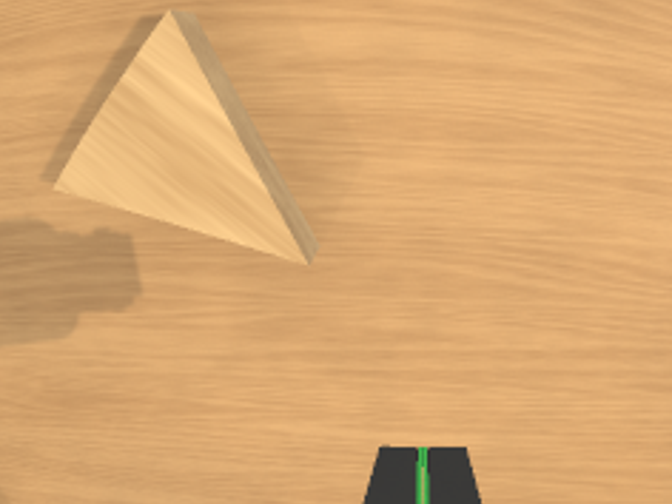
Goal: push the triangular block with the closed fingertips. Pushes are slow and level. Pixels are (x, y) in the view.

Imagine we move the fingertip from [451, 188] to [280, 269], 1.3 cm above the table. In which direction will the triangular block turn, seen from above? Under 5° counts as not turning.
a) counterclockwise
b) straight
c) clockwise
c
